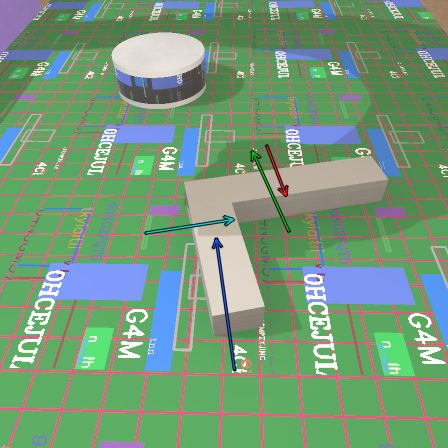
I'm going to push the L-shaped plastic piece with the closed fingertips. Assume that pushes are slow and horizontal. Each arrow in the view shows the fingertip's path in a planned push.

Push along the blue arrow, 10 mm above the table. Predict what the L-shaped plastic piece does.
It slides, and turns clockwise by about 20° (seen from above).
